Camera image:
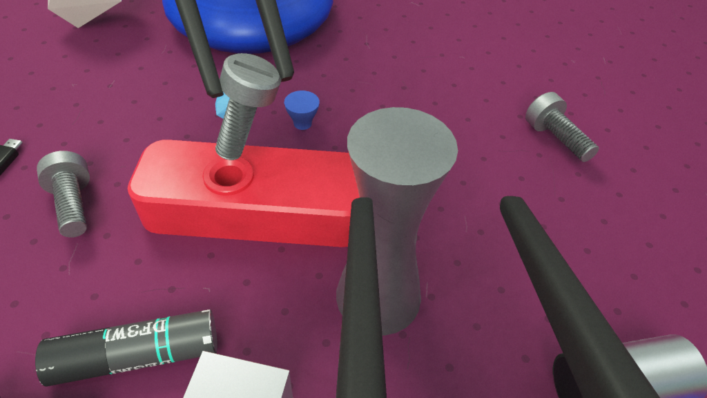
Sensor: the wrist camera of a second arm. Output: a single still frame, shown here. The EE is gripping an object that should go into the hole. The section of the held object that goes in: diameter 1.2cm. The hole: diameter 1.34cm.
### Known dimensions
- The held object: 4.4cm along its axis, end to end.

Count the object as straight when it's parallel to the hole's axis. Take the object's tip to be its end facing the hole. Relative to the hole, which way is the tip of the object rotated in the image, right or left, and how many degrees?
Left, 21 degrees
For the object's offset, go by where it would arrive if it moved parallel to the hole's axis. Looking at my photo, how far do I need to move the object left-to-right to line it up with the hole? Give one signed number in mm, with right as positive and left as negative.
-2.0 mm
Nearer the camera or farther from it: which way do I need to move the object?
Farther from it.
